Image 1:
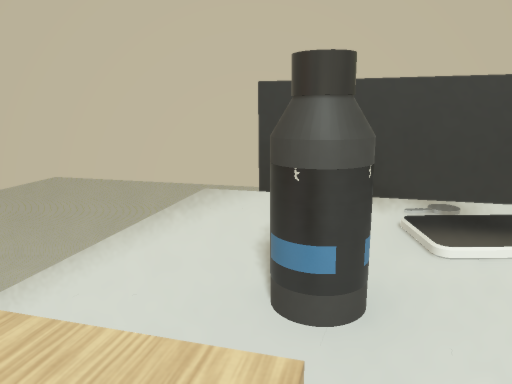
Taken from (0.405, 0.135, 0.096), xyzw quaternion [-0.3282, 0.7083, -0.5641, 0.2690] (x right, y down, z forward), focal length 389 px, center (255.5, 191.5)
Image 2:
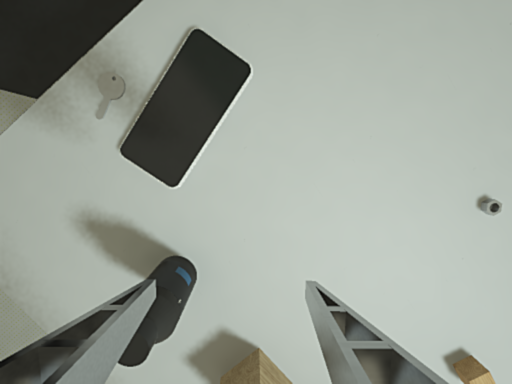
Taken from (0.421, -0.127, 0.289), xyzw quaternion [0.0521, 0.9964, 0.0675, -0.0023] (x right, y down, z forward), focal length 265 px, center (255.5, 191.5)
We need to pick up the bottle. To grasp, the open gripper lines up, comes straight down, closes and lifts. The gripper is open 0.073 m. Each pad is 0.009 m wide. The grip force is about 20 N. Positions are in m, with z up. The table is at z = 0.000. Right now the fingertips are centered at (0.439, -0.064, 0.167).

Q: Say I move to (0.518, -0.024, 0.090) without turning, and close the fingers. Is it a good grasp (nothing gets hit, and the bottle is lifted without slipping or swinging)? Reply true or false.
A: false

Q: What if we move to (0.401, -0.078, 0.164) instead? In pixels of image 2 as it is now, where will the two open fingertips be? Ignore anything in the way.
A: (230, 250) and (379, 252)
